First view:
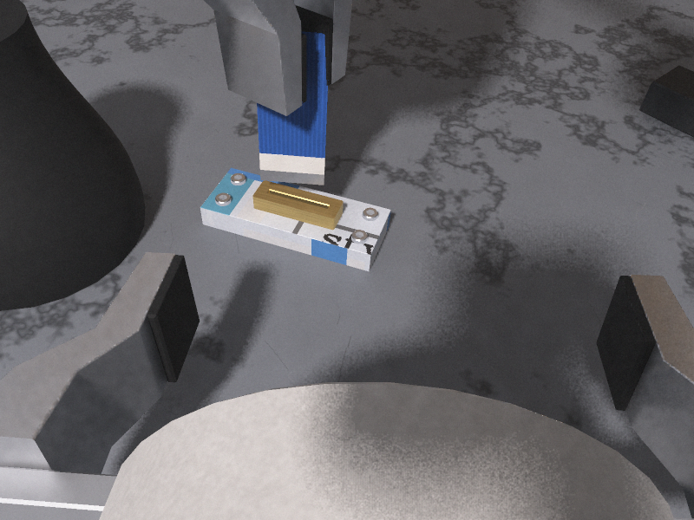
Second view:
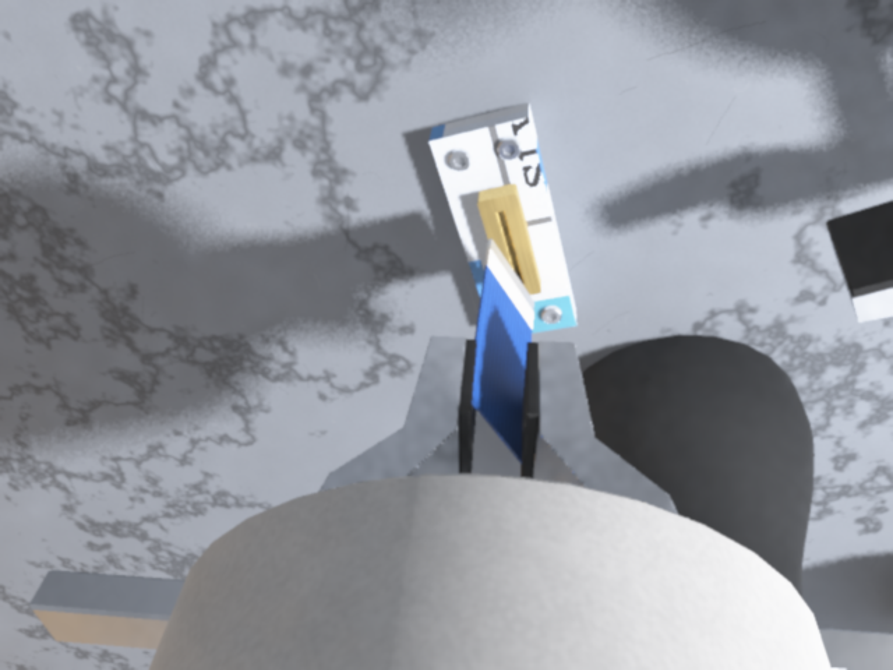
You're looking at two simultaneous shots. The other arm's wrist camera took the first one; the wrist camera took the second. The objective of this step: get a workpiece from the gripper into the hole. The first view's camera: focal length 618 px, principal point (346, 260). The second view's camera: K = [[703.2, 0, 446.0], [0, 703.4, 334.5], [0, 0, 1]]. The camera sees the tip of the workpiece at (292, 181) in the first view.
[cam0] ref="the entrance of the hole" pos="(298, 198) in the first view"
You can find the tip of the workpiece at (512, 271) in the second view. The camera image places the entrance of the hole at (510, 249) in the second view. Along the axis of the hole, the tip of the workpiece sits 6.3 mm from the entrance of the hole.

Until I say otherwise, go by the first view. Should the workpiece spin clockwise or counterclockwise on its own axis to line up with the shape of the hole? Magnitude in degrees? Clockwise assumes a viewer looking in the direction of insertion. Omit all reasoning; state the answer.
16° clockwise
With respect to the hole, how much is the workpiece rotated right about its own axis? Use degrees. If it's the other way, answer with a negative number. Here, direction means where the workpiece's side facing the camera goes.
16
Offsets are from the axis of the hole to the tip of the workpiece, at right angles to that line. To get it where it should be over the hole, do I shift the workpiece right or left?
right
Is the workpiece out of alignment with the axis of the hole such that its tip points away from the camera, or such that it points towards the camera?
Towards
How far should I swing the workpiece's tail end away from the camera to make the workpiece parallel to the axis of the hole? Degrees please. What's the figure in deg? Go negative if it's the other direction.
-2
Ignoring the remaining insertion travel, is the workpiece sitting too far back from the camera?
Yes.
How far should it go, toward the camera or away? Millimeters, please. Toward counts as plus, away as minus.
+0.7 mm
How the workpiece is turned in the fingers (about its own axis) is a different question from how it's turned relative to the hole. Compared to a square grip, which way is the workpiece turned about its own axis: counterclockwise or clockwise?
Counterclockwise
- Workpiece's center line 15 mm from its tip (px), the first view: (292, 141)
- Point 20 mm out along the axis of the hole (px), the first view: (297, 147)
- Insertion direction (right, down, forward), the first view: [-0.04, 0.69, 0.73]
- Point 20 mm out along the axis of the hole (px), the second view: (508, 302)
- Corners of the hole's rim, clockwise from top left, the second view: (497, 213), (503, 211), (523, 283), (517, 284)
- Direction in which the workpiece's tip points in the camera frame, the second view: [0.13, -0.65, 0.75]
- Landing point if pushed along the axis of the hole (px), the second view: (512, 256)
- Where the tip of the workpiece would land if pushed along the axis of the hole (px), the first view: (292, 197)
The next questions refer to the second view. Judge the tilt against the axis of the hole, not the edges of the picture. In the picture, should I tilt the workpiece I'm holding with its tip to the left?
Yes
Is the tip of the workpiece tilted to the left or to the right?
The tip is tilted to the right.
